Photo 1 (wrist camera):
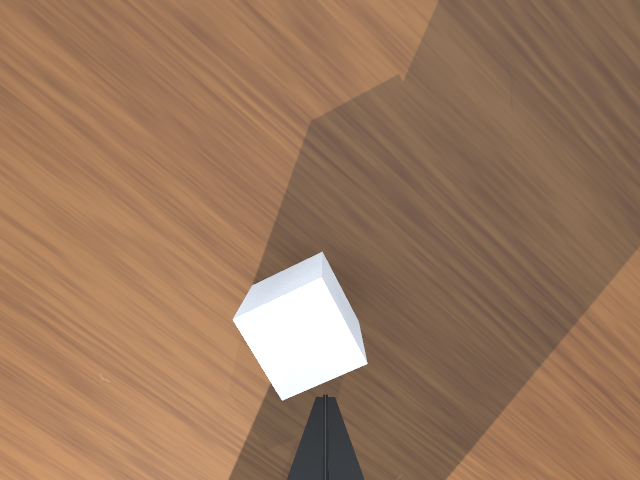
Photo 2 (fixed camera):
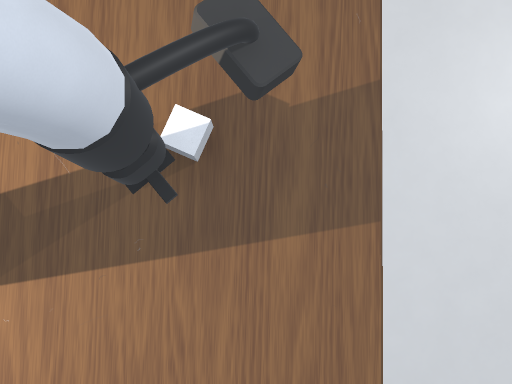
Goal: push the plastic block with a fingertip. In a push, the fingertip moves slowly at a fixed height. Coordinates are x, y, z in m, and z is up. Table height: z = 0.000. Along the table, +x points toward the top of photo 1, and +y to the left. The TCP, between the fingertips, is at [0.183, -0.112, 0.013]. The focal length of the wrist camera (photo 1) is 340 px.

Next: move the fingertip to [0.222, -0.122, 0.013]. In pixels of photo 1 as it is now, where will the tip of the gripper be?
[353, 312]

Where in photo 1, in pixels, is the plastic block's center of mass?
[303, 320]

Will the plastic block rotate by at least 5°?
Yes
